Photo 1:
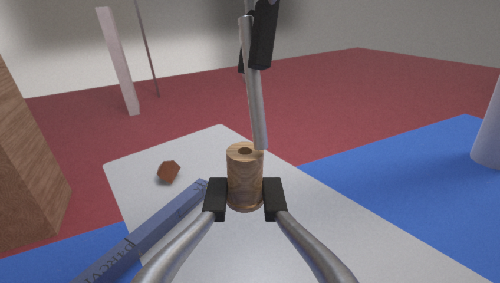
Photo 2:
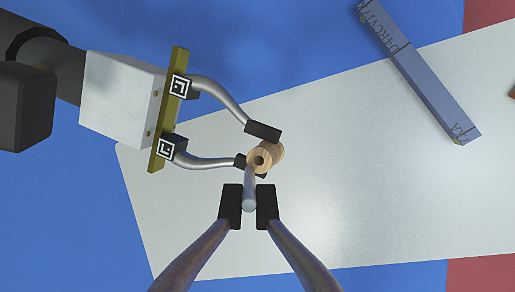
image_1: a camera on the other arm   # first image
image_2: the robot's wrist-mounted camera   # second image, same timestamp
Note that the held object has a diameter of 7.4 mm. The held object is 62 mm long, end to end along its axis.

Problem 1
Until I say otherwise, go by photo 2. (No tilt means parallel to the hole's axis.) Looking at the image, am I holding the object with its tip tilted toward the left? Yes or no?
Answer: Yes
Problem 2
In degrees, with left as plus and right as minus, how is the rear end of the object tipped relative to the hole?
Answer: -20°
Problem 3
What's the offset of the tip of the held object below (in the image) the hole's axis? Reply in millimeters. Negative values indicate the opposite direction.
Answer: 6.7
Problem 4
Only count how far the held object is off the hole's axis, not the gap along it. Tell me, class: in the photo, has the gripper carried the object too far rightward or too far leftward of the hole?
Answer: It has carried it too far leftward.
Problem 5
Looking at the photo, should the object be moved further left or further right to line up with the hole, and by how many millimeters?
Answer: Further right, 5.9 mm
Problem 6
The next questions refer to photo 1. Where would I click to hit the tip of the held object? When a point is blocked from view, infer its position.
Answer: x=261, y=148
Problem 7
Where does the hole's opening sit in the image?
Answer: x=245, y=150
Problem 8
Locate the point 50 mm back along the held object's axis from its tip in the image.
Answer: x=249, y=45
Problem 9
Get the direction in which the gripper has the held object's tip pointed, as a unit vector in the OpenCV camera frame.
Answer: [0.12, 0.97, 0.19]
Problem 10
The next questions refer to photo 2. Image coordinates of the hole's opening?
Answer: x=258, y=160
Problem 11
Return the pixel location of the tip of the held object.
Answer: x=249, y=170
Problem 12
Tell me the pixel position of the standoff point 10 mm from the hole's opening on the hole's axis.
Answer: x=254, y=164
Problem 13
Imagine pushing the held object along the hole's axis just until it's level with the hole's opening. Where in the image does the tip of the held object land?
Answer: x=251, y=168
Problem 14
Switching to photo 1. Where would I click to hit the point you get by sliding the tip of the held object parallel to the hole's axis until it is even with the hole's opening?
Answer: x=261, y=154
